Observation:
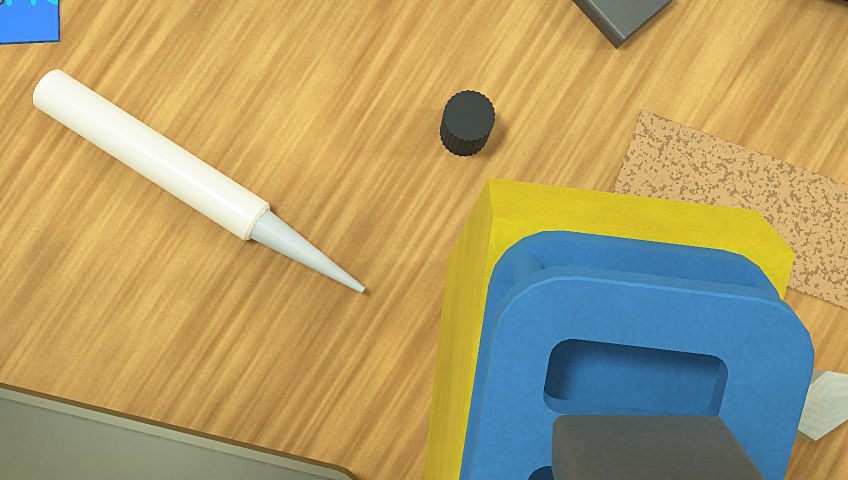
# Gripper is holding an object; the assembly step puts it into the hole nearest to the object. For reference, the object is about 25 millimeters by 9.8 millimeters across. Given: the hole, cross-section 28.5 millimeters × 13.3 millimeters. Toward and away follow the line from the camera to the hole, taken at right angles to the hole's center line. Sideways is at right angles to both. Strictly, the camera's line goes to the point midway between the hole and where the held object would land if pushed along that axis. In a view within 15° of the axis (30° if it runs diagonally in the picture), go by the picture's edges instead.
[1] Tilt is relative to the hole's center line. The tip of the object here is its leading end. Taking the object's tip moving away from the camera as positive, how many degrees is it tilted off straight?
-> 7°
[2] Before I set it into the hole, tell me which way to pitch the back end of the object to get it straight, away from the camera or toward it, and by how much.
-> Away from the camera by 7°
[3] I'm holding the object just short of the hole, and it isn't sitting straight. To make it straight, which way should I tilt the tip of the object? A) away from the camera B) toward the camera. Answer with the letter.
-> B
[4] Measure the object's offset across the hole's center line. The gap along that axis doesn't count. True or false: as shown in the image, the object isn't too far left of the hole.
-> False
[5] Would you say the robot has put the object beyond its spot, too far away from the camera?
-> Yes
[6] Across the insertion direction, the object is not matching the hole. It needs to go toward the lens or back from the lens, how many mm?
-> Toward the lens, 1.1 mm.
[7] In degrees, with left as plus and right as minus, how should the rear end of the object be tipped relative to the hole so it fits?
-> +3°
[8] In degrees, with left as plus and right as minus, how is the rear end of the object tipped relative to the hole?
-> -3°
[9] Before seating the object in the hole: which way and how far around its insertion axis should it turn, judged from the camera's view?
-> clockwise 7°
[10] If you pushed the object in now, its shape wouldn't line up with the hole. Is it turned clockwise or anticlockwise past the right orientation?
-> It's turned anticlockwise past it.
